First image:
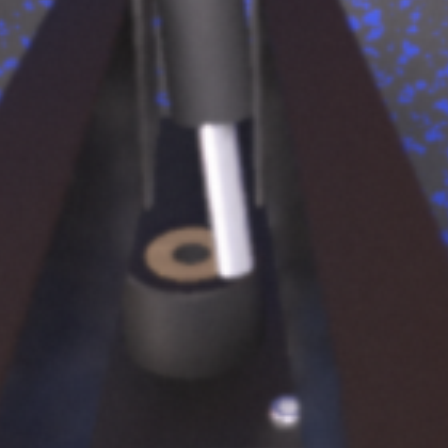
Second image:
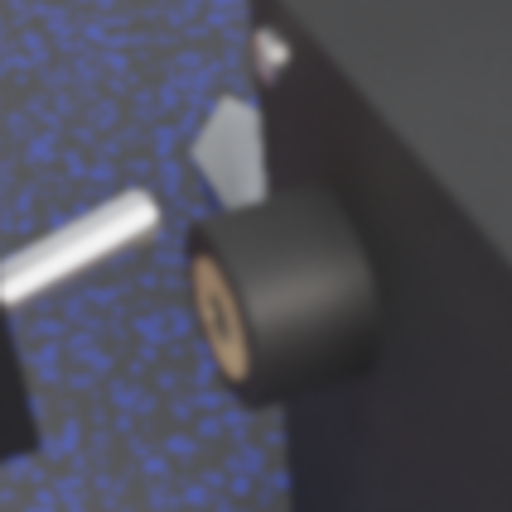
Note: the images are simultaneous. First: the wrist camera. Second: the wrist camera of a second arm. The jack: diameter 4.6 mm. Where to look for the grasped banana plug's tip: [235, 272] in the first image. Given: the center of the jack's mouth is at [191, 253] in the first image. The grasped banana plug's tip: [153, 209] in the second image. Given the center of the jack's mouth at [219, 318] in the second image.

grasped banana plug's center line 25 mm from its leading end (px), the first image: [206, 49]
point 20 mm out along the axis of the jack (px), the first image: [184, 95]
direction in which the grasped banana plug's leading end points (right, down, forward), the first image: [0.12, 0.99, 0.12]
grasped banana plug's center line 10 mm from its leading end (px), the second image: [44, 271]
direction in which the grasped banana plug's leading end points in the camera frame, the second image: [0.85, -0.52, 0.11]
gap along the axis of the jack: 2.8 mm
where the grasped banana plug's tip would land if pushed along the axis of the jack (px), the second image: [186, 199]
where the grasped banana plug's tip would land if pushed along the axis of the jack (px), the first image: [236, 295]

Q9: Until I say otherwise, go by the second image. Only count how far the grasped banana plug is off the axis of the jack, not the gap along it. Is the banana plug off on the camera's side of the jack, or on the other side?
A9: the camera's side

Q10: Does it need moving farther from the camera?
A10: Yes.

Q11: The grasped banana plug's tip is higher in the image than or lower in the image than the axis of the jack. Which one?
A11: higher

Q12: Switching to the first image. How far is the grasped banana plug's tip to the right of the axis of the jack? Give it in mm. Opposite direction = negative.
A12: +4.8

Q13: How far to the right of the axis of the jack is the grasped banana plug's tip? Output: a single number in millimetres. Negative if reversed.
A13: +4.8

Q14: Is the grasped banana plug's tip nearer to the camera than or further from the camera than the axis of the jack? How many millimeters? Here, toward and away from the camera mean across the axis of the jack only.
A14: nearer, 8.5 mm

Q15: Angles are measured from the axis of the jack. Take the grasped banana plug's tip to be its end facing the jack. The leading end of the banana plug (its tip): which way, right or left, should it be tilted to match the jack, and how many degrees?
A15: Left, 5°

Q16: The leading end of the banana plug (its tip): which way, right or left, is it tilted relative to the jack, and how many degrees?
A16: Right, 5°
